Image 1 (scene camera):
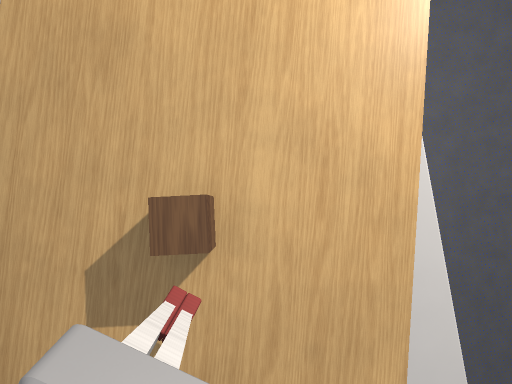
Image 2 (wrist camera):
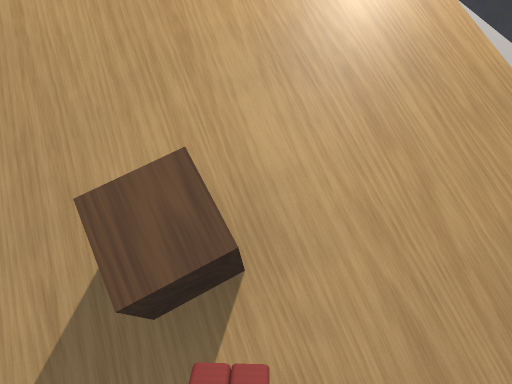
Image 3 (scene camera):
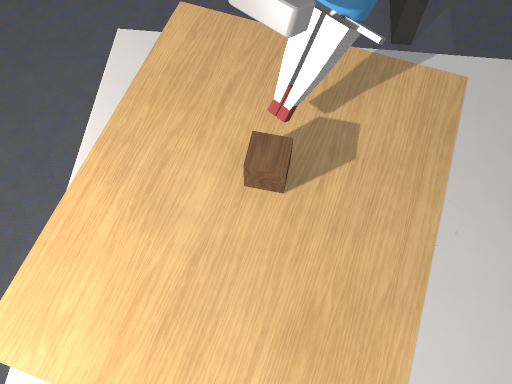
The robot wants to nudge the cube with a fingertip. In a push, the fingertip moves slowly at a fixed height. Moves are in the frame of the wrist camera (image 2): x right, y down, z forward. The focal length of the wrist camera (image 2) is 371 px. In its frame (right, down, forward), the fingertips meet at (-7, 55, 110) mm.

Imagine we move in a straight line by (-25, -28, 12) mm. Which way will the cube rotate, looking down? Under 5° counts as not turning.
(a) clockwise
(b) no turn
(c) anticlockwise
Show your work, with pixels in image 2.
The push goes from (231, 378) to (158, 276).
In image 2, it goes mostly up.
The center of mass is at (168, 238). Projected to the push's height, it's at (164, 233).
The push's line passes left of the center of mass.
Pushing up, left of the center of mass, turns it clockwise.
Answer: a

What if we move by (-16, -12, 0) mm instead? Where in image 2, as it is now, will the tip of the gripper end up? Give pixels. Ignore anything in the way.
(178, 337)
